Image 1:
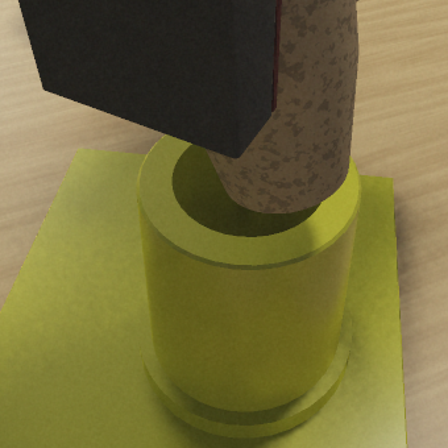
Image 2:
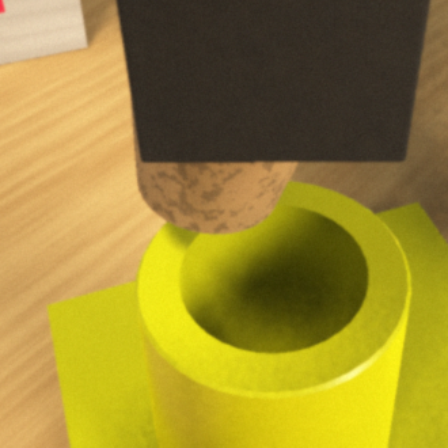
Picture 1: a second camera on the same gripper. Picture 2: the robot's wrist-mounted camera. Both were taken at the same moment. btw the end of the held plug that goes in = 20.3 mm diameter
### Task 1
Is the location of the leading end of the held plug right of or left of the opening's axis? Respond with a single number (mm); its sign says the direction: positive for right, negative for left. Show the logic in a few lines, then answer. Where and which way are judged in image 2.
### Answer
Tip at (209, 182), opening at (274, 272)
Gap along the axis ≈ 8.9 mm
Pushed straight in, it lands at (212, 239)
Its miss has a component of 60.7 px left
Scale that way ≈ 8.94 px/mm
Offset = 60.7 / 8.94 = 6.8 mm
So: -6.8
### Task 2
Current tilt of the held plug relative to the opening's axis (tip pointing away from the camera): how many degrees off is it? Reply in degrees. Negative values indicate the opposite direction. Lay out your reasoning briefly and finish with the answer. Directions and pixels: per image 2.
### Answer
Tip at (209, 182)
10 mm back along its center line: (224, 109)
If it were straight, that would be at (204, 109)
The difference has a component of 0.7 px away from the camera
At about 6.05 px/mm, that's 0.7 / 6.05 = 0.1 mm
Its top leans asin(0.1 / 10) = 1° that way, so its tip points toward the camera
So: -1
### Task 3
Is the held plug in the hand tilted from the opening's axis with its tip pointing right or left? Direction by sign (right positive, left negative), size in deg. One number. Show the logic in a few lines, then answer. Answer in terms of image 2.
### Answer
Tip at (209, 182)
10 mm back along its center line: (224, 109)
If it were straight, that would be at (204, 109)
The difference has a component of 19.8 px right
At about 9.98 px/mm, that's 19.8 / 9.98 = 2.0 mm
Its top leans asin(2.0 / 10) = 12° that way, so its tip points left
So: -12
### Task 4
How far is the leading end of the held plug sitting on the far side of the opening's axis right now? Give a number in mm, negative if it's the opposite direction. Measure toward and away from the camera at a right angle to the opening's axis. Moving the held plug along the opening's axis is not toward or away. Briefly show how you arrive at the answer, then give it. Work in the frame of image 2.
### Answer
Image 2: tip at (209, 182), opening at (274, 272)
Image 1: tip at (285, 168), opening at (249, 176)
Let g be the gap along the axis, d the offset away from image 2's camera, and s the offset to the right in image 2
s ≈ -6.8 mm
In image 2 it looks 9.5 mm out along the axis: 0.65 g + 0.76 d + 0.04 s = 9.5
In image 1 it looks 1.1 mm out along the axis: 0.71 g - 0.65 d + 0.27 s = 1.1
Solving: g = 8.9 mm, d = 5.2 mm
So: 5.2
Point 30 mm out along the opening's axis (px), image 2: (275, 44)
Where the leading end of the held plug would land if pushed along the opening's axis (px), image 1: (282, 219)
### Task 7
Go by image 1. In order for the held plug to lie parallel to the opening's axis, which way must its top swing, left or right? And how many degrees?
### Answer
Right, 11°
